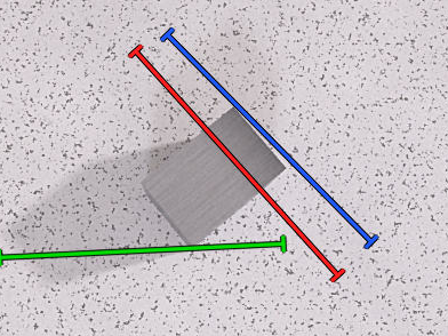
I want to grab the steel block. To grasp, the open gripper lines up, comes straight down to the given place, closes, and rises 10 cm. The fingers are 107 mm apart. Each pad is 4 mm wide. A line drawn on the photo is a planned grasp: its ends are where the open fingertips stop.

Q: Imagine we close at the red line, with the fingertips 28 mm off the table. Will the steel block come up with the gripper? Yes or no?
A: Yes
